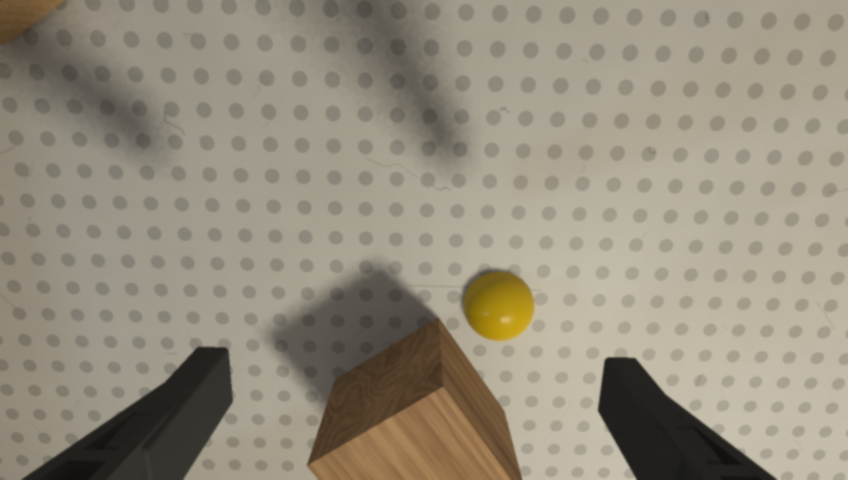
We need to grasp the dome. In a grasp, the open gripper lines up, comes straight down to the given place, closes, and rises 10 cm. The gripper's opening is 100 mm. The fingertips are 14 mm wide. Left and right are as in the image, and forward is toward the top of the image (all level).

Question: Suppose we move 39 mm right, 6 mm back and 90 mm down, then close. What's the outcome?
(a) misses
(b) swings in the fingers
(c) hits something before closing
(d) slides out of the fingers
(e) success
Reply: d

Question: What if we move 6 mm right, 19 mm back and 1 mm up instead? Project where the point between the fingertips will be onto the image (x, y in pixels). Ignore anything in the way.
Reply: (438, 441)

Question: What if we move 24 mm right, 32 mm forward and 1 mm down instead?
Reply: (509, 268)

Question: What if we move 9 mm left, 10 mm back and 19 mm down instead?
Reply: (389, 377)

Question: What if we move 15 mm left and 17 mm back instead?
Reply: (362, 434)

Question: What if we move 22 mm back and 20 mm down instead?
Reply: (417, 409)

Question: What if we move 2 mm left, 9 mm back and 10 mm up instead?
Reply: (408, 430)

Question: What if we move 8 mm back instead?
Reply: (416, 405)

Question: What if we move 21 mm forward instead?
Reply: (416, 307)
